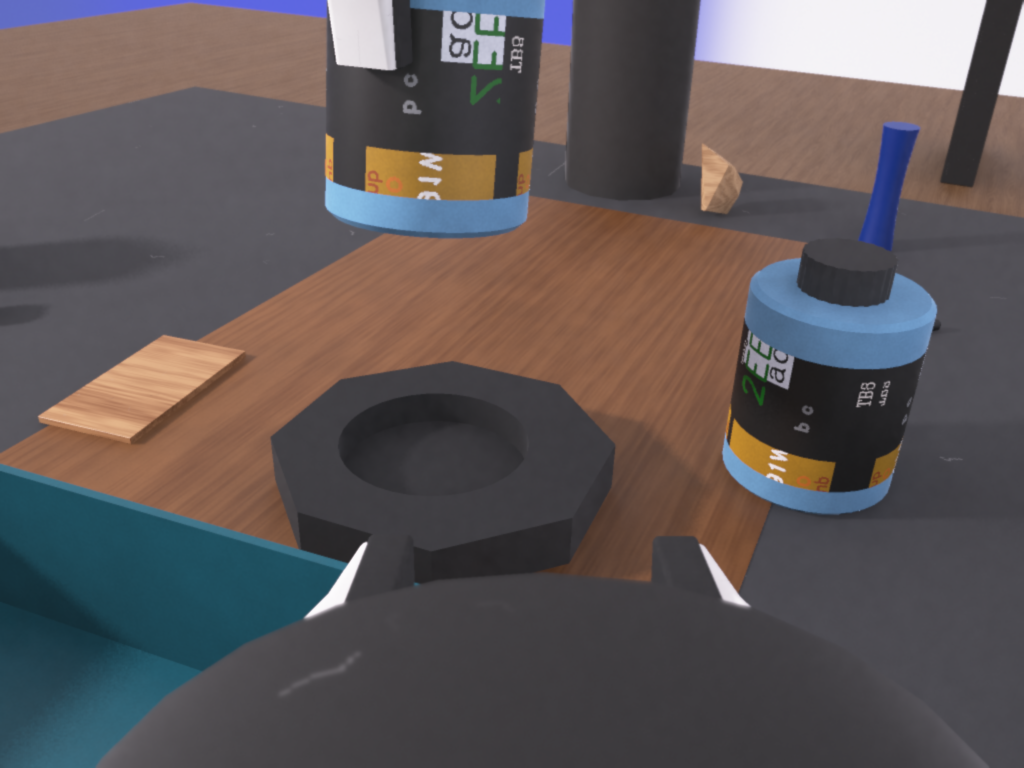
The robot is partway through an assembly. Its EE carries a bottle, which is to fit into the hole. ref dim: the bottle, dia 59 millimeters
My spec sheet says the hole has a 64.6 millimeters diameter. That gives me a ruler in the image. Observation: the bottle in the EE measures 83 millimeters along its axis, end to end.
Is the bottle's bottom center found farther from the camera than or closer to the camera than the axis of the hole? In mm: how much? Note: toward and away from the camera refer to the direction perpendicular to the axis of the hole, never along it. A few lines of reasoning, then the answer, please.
Bottom at [427, 216], hole at [434, 440]
Gap along the axis ≈ 80.4 mm
Pushed straight in, it lands at [430, 445]
Its miss has a component of 5.0 px closer to the camera
Scale that way ≈ 1.59 px/mm
Offset = 5.0 / 1.59 = 3.1 mm
So: 3.1 mm closer
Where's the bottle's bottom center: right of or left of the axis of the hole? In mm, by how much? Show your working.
Bottom at [427, 216], hole at [434, 440]
Gap along the axis ≈ 80.4 mm
Pushed straight in, it lands at [430, 445]
Its miss has a component of 3.5 px left
Scale that way ≈ 2.96 px/mm
Offset = 3.5 / 2.96 = 1.2 mm
So: 1.2 mm left
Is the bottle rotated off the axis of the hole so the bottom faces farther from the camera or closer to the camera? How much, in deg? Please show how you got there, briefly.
If it were straight, the bottle would be seen about 71° from end-on
It's seen about 78° from end-on
Its upper end leans 78 - 71 = 7° farther from the camera, so its bottom points closer to the camera
So: 7 degrees closer
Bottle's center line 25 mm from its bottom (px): [431, 129]
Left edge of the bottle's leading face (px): [333, 210]
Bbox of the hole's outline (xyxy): [338, 393, 528, 495]
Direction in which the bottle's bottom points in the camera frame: [-0.08, 0.93, 0.37]
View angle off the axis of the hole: 58 degrees
